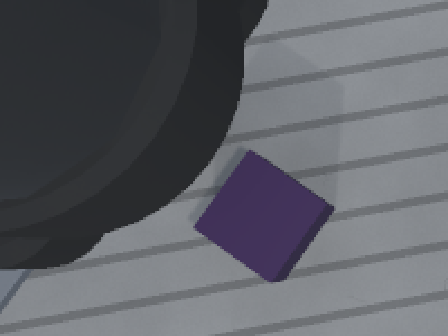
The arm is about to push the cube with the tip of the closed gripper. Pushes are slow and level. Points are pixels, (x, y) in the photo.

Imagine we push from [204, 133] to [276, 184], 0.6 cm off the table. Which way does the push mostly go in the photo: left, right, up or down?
right

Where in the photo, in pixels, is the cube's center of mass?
[267, 217]

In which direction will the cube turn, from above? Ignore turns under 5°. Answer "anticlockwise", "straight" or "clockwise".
clockwise
